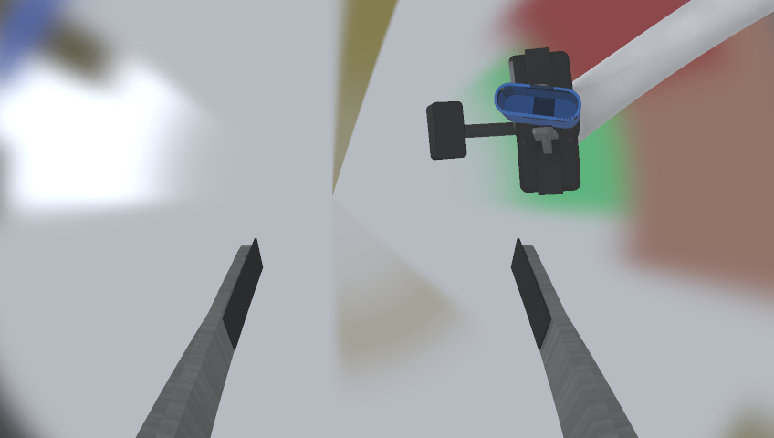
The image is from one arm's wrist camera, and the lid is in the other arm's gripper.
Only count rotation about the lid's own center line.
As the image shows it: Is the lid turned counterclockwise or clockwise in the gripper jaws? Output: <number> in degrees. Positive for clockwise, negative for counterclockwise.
10.9
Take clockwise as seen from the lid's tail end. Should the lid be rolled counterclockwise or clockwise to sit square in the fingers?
Clockwise
